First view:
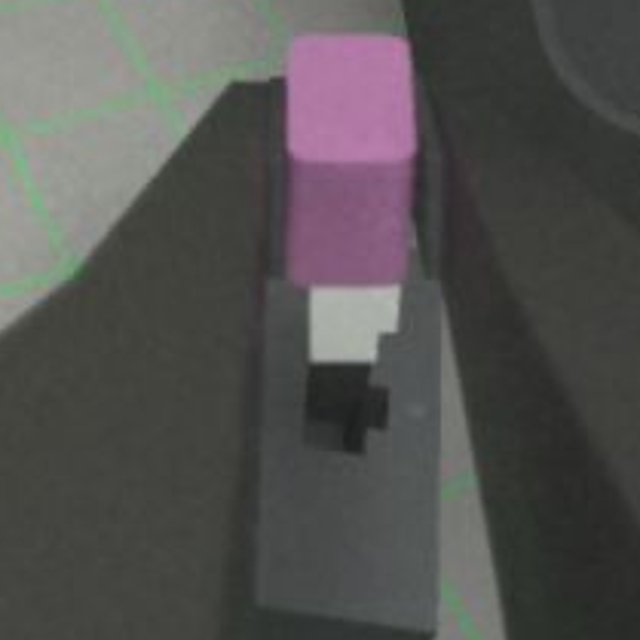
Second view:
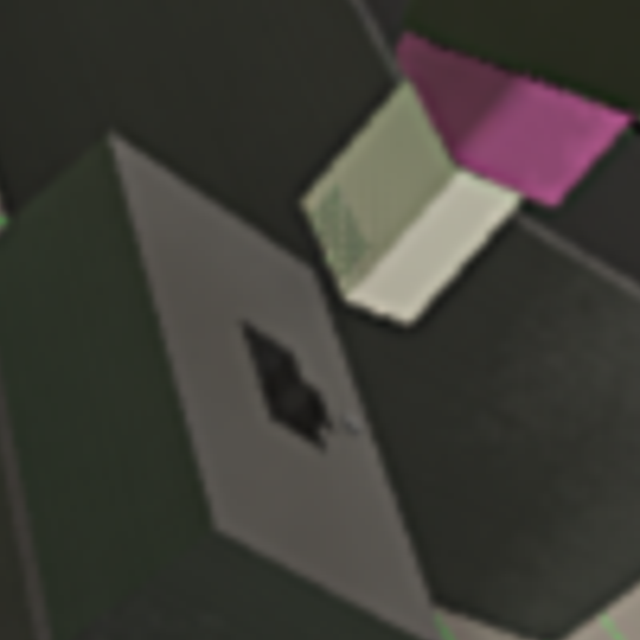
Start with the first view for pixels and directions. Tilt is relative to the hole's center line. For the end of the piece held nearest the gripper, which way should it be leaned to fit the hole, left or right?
right

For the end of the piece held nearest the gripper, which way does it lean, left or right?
left

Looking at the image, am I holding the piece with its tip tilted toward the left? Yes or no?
No

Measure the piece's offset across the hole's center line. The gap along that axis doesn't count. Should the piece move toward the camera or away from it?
toward

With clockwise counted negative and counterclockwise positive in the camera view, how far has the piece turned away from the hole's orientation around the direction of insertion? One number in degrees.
+4°

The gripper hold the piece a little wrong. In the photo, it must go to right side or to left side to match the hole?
Right side

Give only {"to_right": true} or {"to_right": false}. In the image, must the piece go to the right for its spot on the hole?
{"to_right": true}
